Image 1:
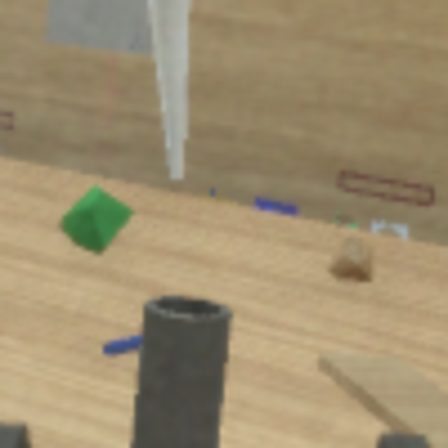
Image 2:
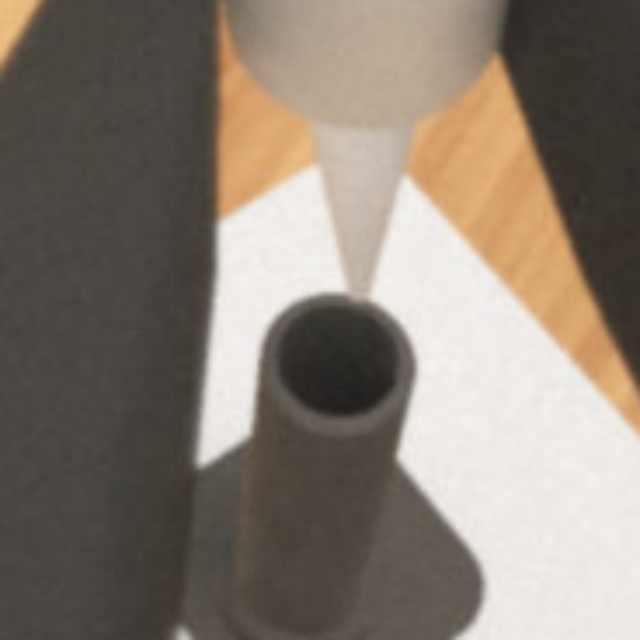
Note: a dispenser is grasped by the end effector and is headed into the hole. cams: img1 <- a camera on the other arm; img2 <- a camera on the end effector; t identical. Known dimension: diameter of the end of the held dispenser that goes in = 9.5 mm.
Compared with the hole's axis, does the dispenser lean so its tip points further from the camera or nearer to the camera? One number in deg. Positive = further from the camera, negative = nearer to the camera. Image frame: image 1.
-5

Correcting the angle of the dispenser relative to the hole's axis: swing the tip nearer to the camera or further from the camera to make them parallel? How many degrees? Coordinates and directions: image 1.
further, 5°

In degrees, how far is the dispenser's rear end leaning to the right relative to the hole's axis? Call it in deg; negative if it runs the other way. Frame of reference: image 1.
-8

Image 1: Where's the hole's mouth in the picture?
(188, 306)

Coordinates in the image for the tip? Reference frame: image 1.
(177, 179)

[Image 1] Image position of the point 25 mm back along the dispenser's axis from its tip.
(169, 14)

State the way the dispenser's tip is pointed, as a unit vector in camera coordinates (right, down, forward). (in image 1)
[0.05, 1.00, 0.06]

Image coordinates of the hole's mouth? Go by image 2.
(338, 360)

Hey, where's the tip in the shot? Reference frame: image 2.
(359, 289)

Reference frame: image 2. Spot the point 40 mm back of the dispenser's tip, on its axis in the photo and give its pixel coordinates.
(363, 66)

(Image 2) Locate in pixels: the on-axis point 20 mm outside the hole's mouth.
(358, 245)

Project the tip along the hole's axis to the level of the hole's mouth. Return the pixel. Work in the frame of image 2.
(339, 399)

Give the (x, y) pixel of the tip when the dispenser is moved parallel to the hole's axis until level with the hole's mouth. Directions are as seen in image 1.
(165, 303)
